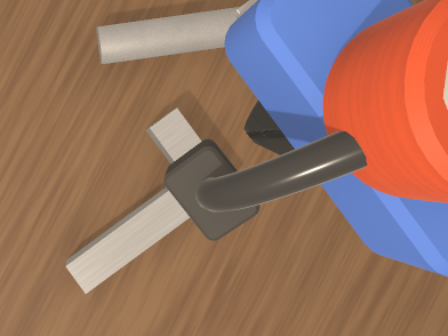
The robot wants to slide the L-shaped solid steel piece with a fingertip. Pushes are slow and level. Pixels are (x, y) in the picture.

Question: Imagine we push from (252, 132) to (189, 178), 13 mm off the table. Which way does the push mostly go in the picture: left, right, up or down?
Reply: left

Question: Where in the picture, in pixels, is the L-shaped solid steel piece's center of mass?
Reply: (155, 203)

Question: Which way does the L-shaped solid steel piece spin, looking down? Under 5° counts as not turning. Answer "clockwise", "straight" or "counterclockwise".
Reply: straight
